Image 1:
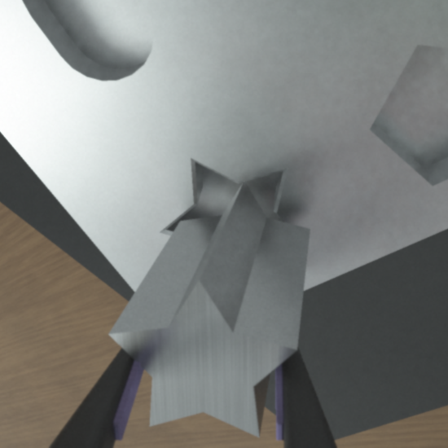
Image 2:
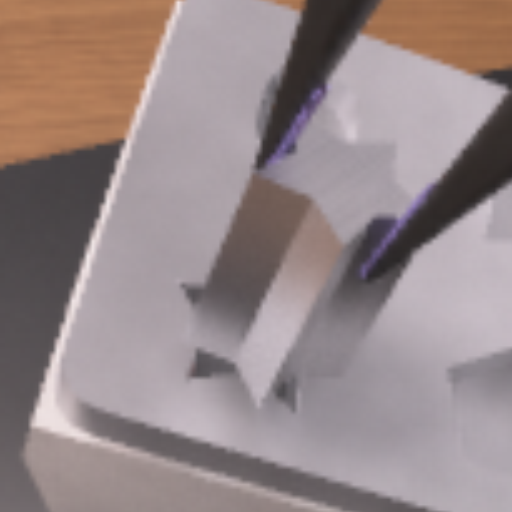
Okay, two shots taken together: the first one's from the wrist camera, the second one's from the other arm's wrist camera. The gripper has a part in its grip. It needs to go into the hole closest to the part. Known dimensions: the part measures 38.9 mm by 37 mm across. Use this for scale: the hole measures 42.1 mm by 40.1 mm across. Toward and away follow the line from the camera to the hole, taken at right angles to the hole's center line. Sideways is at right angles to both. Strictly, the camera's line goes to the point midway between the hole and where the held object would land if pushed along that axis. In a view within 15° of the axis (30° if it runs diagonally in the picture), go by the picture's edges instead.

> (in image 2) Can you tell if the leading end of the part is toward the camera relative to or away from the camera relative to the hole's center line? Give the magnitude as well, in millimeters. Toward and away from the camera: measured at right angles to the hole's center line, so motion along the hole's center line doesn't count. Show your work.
Image 2: leading end at (263, 339), hole at (258, 330)
Image 1: leading end at (244, 244), hole at (234, 220)
Let g be the gap along the axis, d the offset away from image 2's camera, and s the offset to the right in image 2
s ≈ 2.0 mm
In image 2 it looks -1.3 mm out along the axis: 0.57 g + 0.82 d = -1.3
In image 1 it looks 6.5 mm out along the axis: 0.54 g - 0.75 d - 0.39 s = 6.5
Solving: g = 5.7 mm, d = -5.6 mm
Answer: 5.6 mm toward
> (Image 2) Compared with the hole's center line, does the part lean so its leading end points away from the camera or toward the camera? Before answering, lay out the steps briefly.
If it were straight, the part would be seen about 34° from end-on
It's seen about 43° from end-on
Its tail end leans 43 - 34 = 9° away from the camera, so its leading end points toward the camera
Answer: toward
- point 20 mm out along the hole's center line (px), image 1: (227, 259)
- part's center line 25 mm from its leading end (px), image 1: (229, 288)
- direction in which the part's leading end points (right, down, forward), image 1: [0.12, -0.31, 0.94]
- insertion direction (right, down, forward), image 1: [0.04, -0.43, 0.90]
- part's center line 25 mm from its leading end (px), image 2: (297, 271)
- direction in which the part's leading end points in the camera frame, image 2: [-0.34, 0.57, 0.75]
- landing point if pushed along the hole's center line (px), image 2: (256, 351)
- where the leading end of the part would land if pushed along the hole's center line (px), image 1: (246, 233)
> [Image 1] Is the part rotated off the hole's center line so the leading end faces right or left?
right
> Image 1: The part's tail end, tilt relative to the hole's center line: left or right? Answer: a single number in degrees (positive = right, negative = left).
-5
